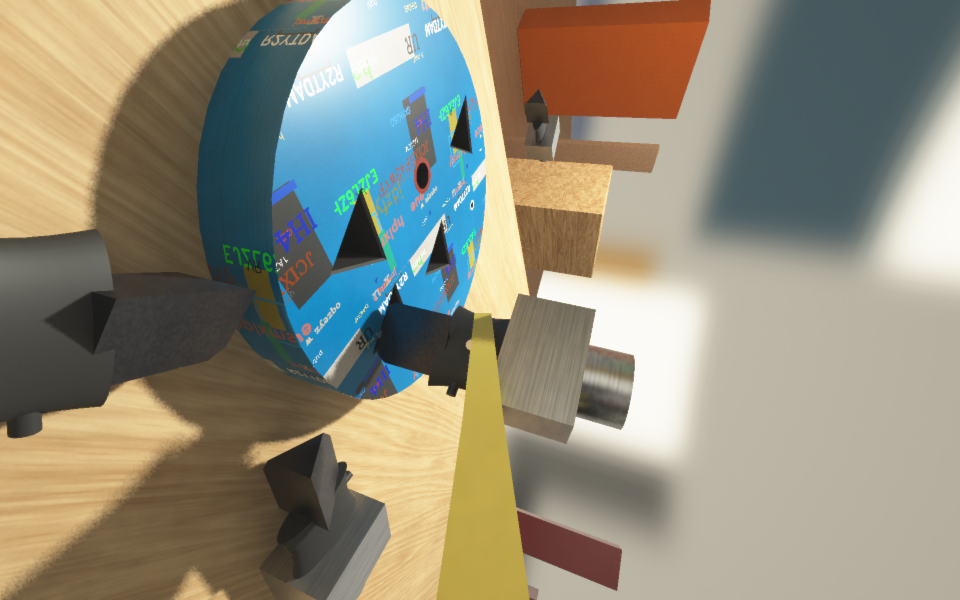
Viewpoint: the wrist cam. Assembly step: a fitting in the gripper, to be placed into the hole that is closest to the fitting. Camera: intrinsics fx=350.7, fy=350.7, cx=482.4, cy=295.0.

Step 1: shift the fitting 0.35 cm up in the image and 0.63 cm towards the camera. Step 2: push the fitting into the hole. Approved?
Not yet. That move goes the wrong way. Twist the fitting 13.0° clockwise, as seen from its tail end. Shift the fitting 0.35 cm up in the image and 0.63 cm away from the camera. Then push it straight in.

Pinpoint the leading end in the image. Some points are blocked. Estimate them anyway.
(389, 328)

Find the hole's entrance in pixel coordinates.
(394, 321)

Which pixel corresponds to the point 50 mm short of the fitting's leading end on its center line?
(500, 358)

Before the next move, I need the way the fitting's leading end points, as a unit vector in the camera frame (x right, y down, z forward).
[-0.94, -0.20, 0.27]

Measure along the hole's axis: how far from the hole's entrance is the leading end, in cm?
0.23 cm

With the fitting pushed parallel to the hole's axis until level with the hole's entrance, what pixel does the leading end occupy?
(385, 327)

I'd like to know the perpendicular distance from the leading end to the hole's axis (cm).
0.72 cm
